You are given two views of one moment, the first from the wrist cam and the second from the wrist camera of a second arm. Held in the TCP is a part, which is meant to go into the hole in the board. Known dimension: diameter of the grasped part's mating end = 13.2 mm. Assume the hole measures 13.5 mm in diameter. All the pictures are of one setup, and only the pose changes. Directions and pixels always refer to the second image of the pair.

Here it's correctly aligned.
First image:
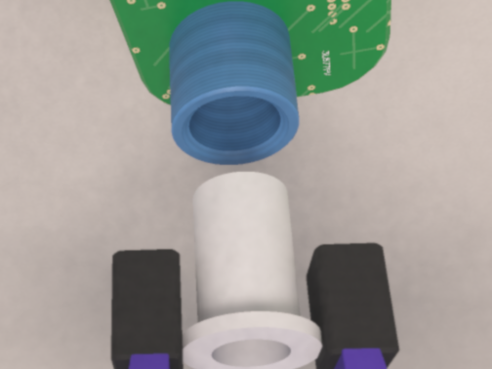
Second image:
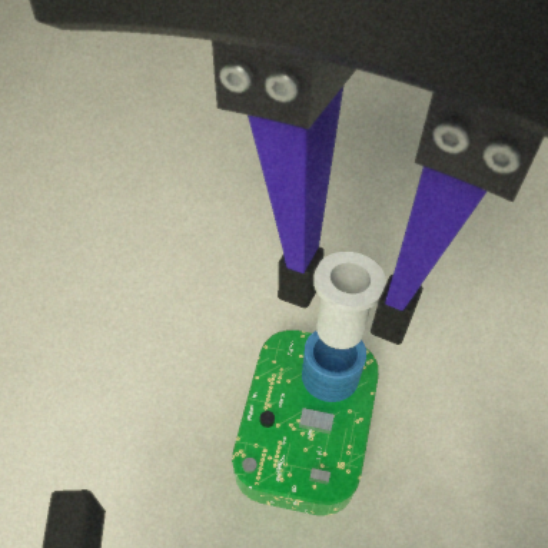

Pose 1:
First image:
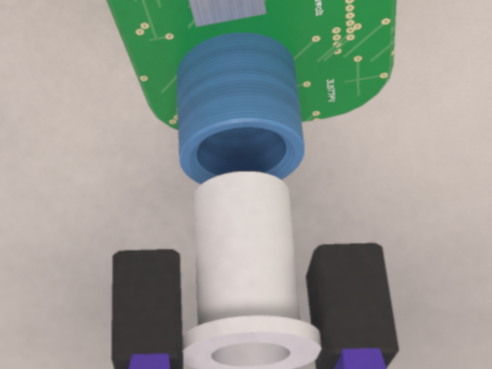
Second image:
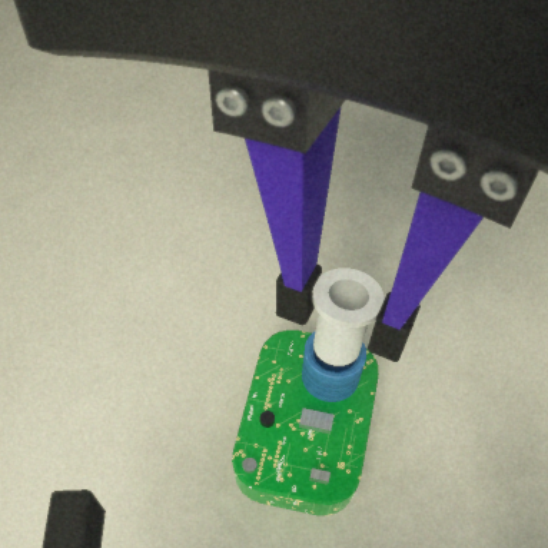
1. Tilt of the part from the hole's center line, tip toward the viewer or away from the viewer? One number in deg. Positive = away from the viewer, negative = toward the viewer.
-2
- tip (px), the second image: (336, 346)
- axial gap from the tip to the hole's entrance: 9.0 mm

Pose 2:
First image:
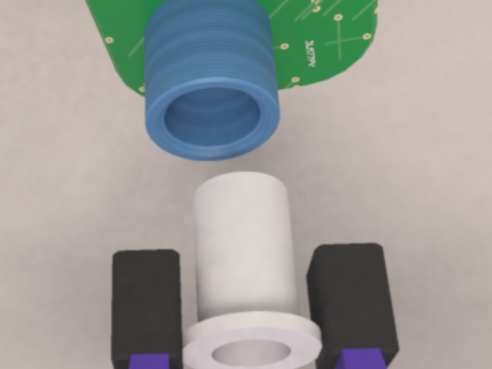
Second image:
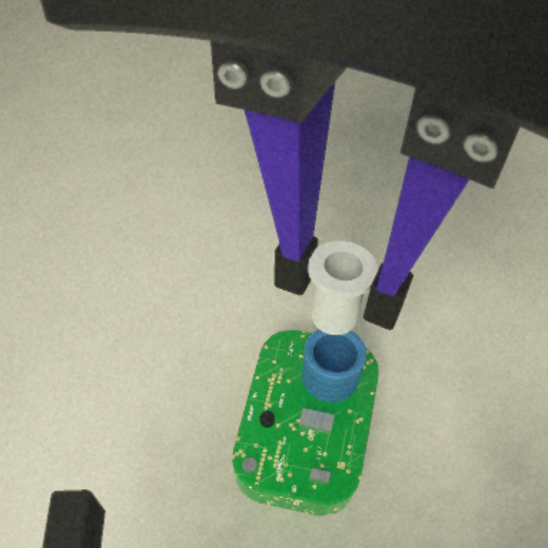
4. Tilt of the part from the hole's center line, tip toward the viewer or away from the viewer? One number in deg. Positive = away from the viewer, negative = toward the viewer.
0
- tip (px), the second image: (334, 316)
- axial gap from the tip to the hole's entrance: 8.6 mm
